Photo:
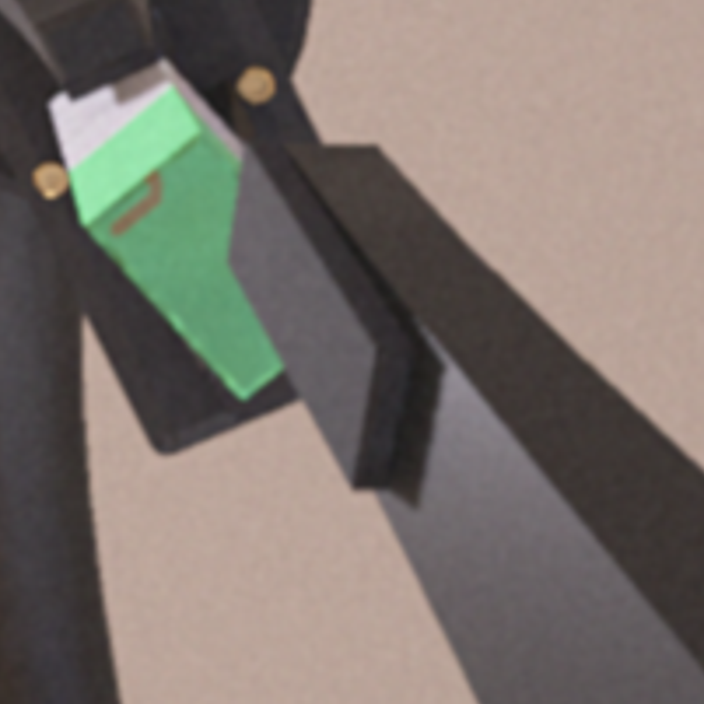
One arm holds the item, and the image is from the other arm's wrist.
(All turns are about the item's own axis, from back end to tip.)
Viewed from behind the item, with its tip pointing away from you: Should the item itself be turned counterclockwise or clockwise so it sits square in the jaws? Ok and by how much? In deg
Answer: Counterclockwise, 15 deg
